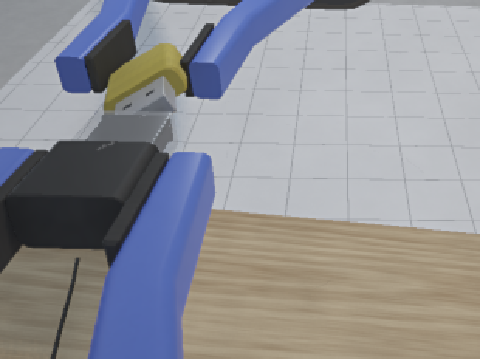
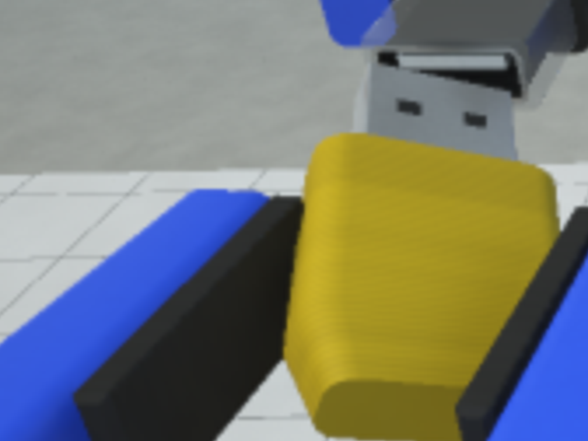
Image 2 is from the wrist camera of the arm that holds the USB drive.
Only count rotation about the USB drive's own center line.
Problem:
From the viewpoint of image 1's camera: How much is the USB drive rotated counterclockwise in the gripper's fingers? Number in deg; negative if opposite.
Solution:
28.7

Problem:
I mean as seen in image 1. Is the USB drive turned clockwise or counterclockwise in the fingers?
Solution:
counterclockwise

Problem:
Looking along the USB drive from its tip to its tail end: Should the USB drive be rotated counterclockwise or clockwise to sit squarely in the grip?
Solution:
clockwise

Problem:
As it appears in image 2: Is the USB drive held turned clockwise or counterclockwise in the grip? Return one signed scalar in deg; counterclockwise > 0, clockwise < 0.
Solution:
-28.7
